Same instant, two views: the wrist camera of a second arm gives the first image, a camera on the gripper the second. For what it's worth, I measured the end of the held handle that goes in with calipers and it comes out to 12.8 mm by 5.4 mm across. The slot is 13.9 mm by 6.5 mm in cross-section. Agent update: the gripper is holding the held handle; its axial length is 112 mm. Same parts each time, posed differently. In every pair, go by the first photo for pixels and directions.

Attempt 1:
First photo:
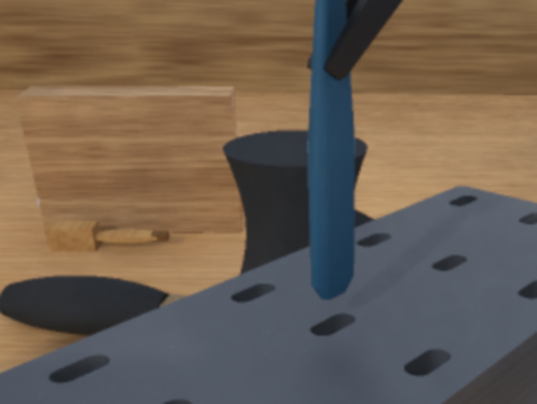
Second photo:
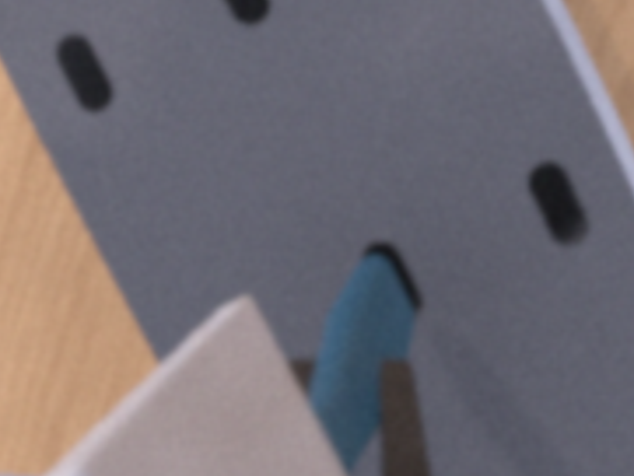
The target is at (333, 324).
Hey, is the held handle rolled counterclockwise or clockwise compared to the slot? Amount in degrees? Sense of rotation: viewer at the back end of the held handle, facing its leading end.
0°

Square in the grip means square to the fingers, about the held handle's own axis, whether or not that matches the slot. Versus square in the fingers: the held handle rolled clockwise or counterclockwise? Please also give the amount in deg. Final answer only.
27° counterclockwise

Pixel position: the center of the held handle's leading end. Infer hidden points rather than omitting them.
(332, 294)

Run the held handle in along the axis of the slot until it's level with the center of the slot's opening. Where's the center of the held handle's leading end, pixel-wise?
(333, 324)

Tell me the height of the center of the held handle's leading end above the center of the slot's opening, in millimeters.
8

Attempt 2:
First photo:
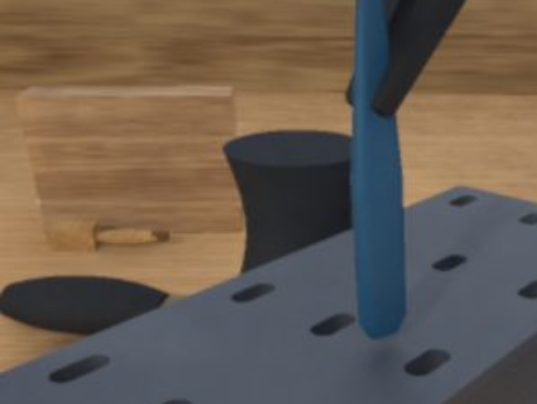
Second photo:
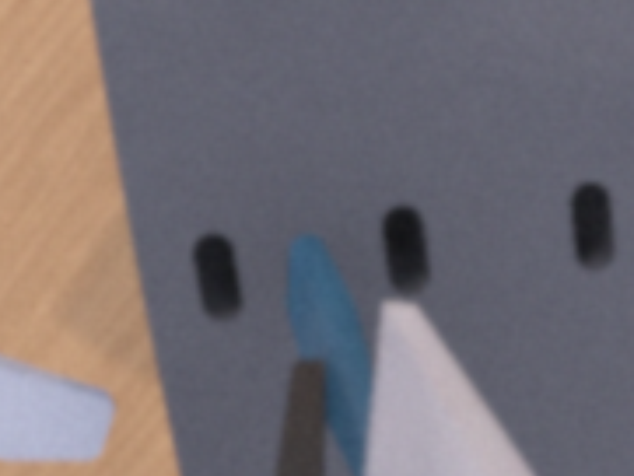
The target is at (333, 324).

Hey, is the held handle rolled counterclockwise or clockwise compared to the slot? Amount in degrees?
13° clockwise

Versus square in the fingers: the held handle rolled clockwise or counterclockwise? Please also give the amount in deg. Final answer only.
5° clockwise

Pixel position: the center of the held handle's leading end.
(383, 334)

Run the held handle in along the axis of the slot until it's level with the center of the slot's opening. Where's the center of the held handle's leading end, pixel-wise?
(383, 343)

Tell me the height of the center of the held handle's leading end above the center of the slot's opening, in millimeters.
2
